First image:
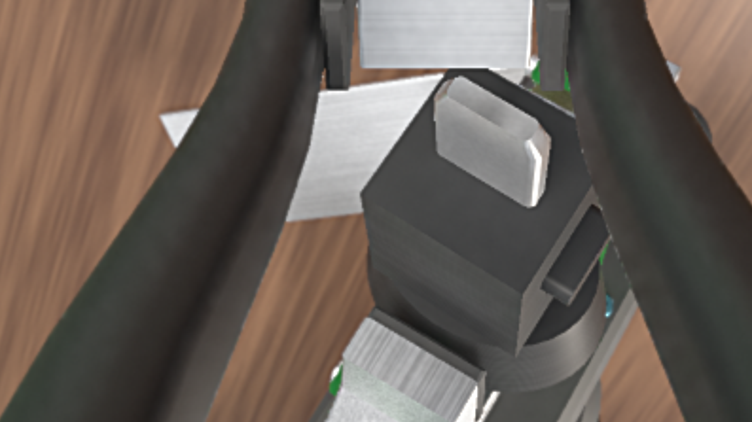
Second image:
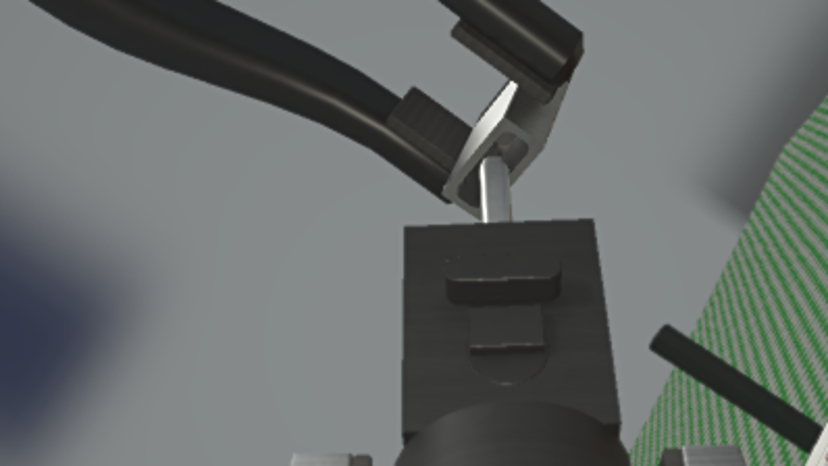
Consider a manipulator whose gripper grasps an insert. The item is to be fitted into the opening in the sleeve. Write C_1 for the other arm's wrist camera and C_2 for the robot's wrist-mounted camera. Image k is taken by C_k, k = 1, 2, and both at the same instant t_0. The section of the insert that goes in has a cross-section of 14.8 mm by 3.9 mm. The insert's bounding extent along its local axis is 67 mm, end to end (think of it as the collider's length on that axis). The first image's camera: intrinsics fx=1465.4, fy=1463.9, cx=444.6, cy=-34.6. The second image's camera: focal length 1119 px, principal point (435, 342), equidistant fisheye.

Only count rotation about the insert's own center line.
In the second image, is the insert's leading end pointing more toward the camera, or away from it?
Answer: away
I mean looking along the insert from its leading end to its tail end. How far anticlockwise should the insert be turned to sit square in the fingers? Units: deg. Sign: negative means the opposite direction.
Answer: 2.2
